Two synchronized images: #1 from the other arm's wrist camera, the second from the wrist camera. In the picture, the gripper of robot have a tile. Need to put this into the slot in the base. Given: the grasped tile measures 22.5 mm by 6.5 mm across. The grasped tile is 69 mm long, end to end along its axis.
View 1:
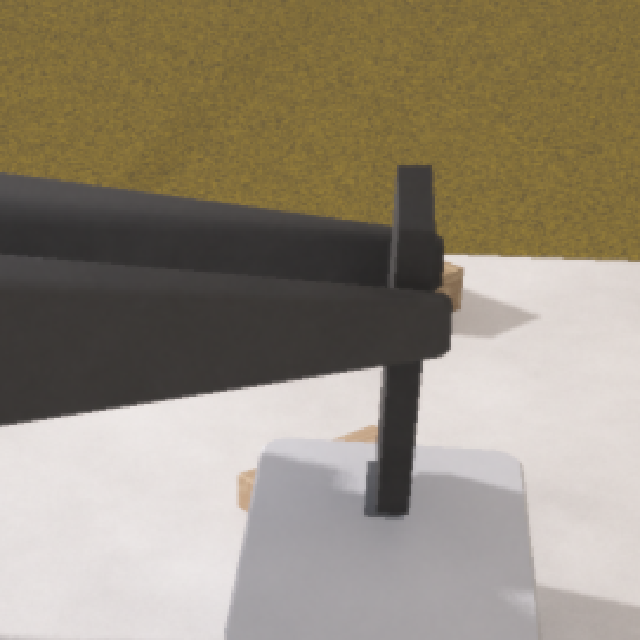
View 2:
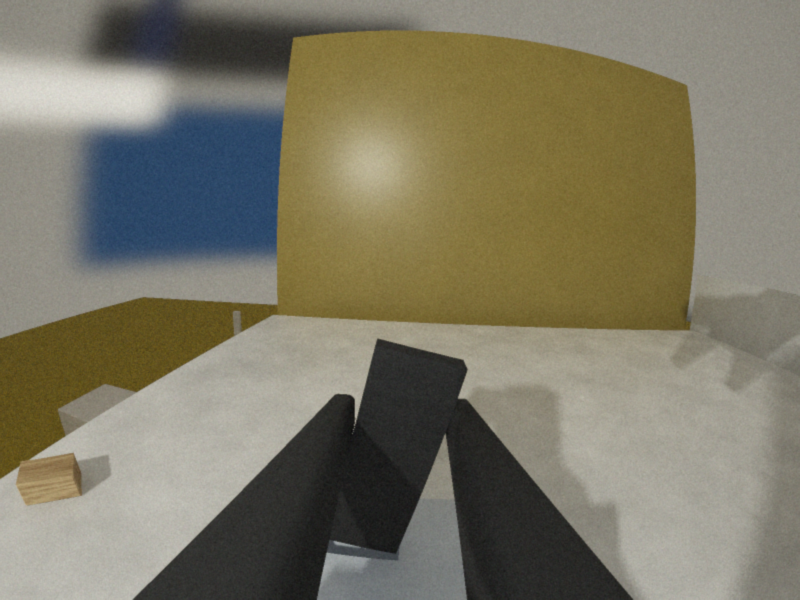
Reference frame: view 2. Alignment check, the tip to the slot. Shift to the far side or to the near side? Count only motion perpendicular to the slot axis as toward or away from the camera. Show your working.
View 2: tip at (362, 540), slot at (362, 548)
View 1: tip at (392, 478), slot at (384, 488)
Let g be the gap along the axis, d the offset away from view 2's camera, and s the offset to the right in view 2
s ≈ 0.3 mm
In view 2 it looks 2.7 mm out along the axis: 0.65 g + 0.76 d = 2.7
In view 1 it looks 1.3 mm across the axis (right is positive): 0.98 d + 0.18 s = 1.3
Solving: g = 2.7 mm, d = 1.3 mm
Answer: near side

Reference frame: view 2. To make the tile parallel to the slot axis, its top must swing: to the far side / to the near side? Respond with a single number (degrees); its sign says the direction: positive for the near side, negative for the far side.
-2

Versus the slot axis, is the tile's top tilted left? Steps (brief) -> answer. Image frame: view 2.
Tip at (362, 540)
50 mm back along its center line: (402, 418)
If it were straight, that would be at (359, 411)
The difference has a component of 41.9 px right
At about 3.89 px/mm, that's 41.9 / 3.89 = 10.8 mm
Its top leans asin(10.8 / 50) = 12° that way, so its tip points left
Answer: no

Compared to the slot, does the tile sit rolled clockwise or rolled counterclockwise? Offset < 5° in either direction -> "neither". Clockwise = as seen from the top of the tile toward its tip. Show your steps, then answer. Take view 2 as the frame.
Across its tip, its midline runs from (328, 532) to (396, 547)
Matched to the slot, that would run from (329, 531) to (396, 548)
So it's rolled about 2° counterclockwise
Answer: neither

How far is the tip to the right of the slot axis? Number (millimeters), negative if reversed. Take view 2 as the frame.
0.3

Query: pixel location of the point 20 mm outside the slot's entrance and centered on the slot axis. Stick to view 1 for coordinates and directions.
(391, 404)

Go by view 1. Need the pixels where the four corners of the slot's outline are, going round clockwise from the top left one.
(367, 460), (405, 462), (403, 519), (363, 516)

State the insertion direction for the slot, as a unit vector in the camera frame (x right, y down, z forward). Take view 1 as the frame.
[0.03, 0.86, 0.51]

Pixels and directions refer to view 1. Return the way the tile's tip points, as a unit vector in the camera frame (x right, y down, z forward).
[0.07, 0.73, 0.68]

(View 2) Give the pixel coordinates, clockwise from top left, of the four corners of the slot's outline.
(328, 535), (399, 542), (398, 560), (323, 552)

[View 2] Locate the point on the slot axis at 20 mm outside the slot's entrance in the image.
(360, 506)

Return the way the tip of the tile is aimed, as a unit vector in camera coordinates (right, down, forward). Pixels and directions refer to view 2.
[-0.25, 0.95, 0.18]

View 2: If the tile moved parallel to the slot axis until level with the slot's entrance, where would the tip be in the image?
(362, 545)

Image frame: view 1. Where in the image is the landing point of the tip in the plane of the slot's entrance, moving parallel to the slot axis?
(391, 489)

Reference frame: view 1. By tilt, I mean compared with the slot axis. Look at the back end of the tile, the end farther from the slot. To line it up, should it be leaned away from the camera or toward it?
Away

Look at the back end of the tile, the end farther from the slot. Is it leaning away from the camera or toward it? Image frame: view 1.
Toward it
